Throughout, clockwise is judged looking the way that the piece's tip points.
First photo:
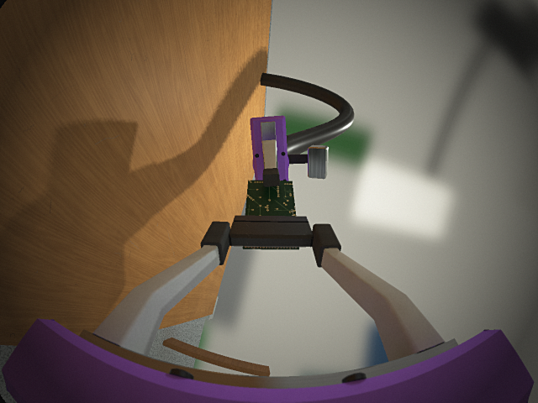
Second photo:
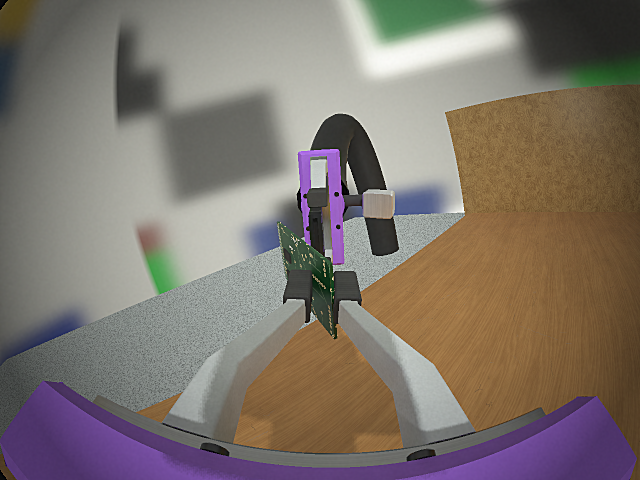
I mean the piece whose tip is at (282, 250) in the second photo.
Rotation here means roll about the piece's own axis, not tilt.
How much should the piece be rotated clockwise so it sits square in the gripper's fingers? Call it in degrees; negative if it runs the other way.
7
